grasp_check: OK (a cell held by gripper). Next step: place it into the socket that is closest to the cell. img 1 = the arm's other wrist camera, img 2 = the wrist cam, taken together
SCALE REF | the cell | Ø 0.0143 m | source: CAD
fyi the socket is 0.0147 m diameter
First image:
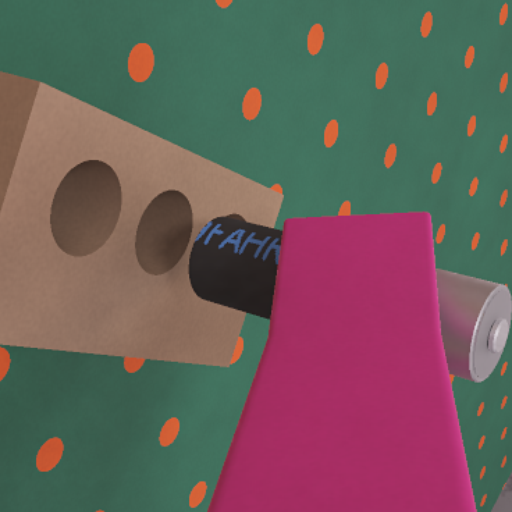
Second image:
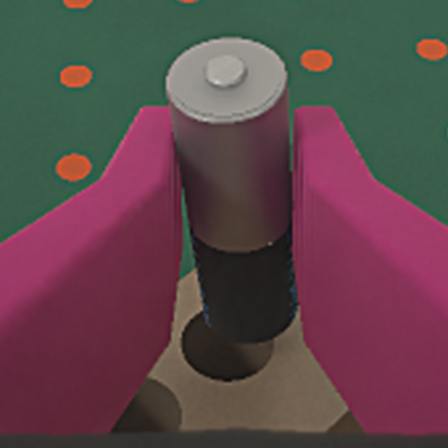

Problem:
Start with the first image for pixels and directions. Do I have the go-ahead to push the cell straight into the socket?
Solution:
Not yet. Swing the cell's rear end 3° down in the image and 3° away from the camera, pivoting on its leading end. Move the cell 0.0014 m up in the image and 0.0035 m towards the camera. Then push it straight in.
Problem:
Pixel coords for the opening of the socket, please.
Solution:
(165, 232)
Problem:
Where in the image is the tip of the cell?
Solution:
(214, 258)
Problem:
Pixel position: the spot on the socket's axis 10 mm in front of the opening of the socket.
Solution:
(212, 248)
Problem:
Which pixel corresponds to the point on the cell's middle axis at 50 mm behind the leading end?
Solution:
(493, 334)
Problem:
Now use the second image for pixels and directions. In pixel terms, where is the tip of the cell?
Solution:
(250, 306)
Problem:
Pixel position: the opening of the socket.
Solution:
(227, 342)
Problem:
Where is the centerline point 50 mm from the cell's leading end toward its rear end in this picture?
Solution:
(226, 76)
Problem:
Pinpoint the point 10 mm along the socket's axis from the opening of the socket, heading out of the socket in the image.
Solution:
(227, 309)
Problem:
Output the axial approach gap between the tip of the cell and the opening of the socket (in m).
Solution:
0.0086 m
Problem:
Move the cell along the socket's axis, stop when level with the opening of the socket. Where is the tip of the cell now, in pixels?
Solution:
(250, 334)
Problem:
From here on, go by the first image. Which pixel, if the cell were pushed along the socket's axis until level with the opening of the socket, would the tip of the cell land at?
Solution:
(174, 244)
